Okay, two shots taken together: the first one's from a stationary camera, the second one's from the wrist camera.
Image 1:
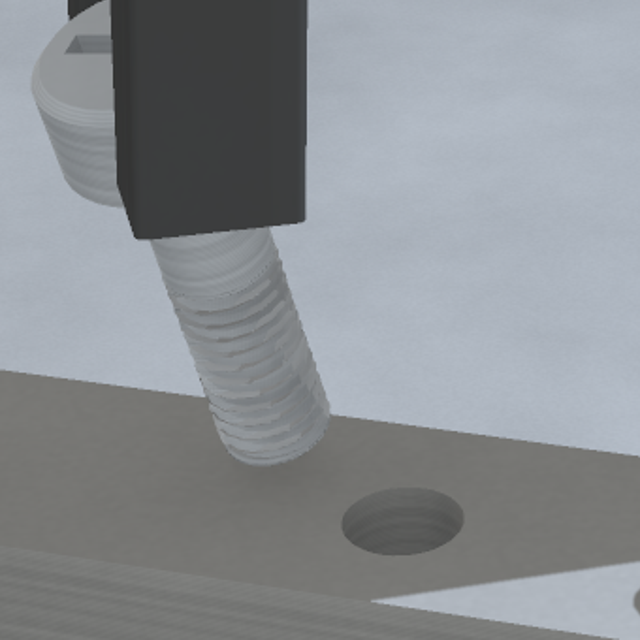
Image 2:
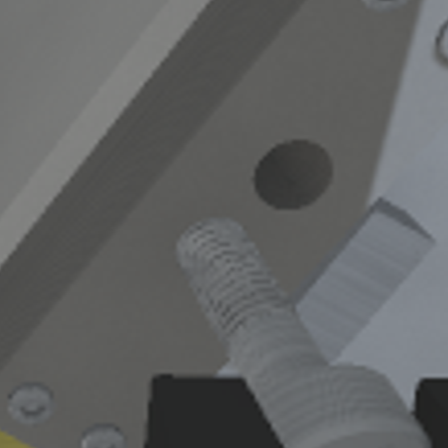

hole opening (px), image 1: (402, 520)
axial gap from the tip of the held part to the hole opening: 3.3 mm
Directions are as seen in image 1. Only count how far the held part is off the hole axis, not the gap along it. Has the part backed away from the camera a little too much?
Yes
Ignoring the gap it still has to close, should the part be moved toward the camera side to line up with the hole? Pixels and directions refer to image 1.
Yes
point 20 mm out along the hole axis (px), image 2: (360, 258)
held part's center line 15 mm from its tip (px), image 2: (264, 337)
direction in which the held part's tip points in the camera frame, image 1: [0.18, 0.81, 0.55]
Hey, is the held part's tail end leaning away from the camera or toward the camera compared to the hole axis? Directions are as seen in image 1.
toward
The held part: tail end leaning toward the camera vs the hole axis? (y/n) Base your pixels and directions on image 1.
yes
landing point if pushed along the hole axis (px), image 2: (201, 230)
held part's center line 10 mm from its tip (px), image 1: (240, 322)
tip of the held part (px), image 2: (209, 244)
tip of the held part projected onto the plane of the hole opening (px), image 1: (280, 470)
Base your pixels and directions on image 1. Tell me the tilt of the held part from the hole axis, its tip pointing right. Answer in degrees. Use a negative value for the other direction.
11
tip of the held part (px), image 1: (277, 429)
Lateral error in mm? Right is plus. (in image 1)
-8.2 mm
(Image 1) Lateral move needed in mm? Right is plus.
8.2 mm
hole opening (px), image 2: (293, 175)
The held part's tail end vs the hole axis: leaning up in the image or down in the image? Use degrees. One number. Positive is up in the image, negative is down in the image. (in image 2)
-13
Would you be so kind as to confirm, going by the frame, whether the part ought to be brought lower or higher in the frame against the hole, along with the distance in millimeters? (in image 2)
Higher, 7.0 mm
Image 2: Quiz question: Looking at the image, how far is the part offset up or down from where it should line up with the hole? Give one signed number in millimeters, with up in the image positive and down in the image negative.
-7.0 mm
